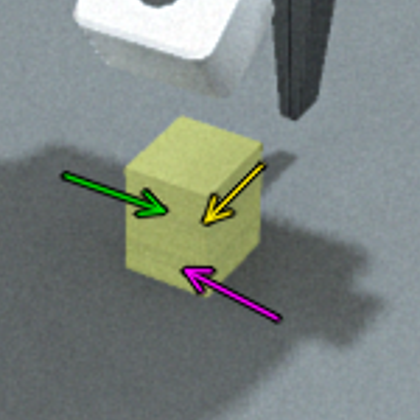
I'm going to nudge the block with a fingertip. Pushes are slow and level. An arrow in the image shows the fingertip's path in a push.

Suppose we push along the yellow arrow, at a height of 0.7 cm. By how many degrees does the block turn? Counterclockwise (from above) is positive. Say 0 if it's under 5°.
0
